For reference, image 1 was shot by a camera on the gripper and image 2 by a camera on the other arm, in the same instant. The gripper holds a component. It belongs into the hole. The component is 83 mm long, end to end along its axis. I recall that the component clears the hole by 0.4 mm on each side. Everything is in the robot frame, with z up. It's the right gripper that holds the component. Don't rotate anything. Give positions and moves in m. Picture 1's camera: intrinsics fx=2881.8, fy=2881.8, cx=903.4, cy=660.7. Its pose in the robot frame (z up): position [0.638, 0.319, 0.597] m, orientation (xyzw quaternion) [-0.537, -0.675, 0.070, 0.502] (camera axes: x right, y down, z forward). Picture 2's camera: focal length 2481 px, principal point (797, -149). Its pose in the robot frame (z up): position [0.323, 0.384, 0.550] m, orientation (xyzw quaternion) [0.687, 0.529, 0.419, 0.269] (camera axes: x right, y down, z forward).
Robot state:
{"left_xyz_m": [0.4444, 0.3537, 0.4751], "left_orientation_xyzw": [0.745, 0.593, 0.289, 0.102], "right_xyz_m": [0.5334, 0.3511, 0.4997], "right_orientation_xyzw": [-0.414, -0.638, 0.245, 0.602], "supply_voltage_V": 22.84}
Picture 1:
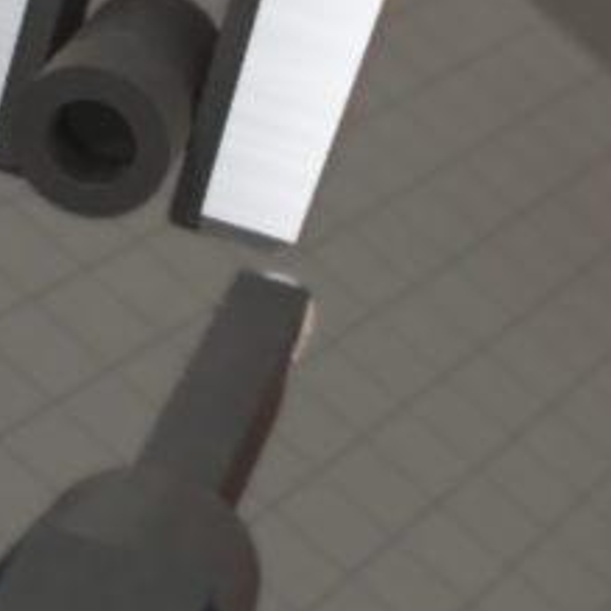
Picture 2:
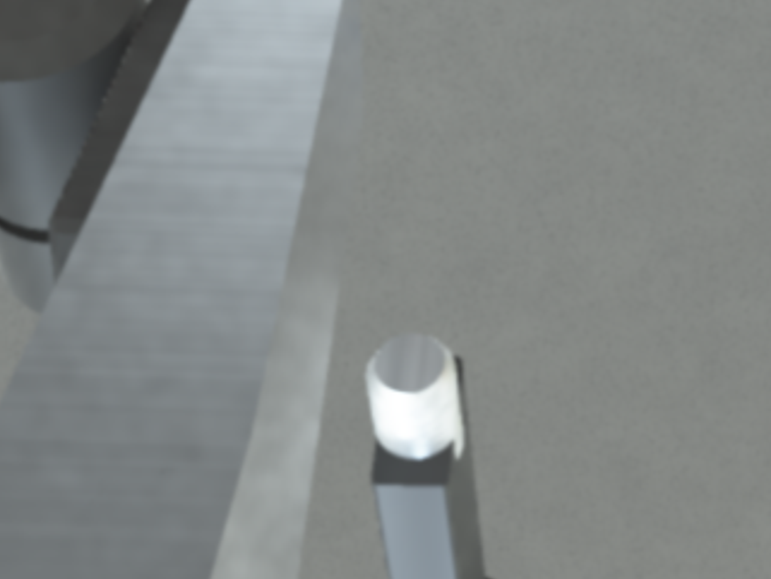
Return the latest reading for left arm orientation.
[0.745, 0.593, 0.289, 0.102]
